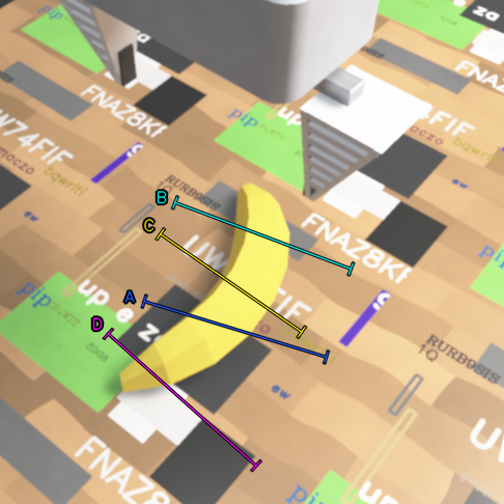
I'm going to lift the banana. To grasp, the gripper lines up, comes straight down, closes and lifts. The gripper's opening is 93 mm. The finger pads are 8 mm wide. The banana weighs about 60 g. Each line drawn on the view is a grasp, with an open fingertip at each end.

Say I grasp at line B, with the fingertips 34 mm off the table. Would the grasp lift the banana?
No
